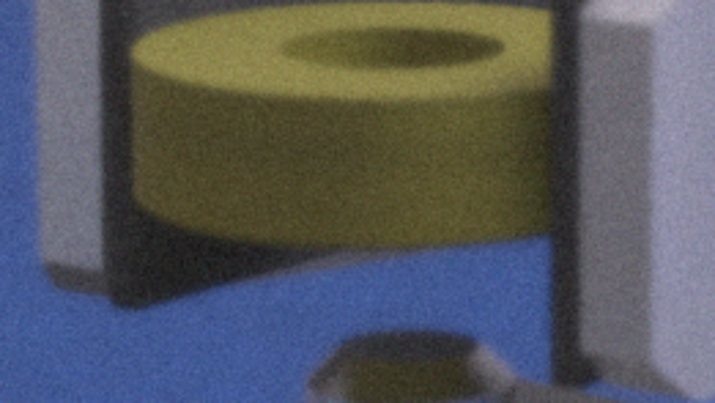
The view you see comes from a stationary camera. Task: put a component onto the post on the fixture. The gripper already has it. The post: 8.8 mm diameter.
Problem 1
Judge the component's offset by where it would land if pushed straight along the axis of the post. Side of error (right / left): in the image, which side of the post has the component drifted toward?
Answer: Left
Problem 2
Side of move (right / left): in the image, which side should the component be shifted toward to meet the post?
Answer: Right
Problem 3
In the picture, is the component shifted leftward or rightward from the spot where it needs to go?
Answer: It's shifted leftward.
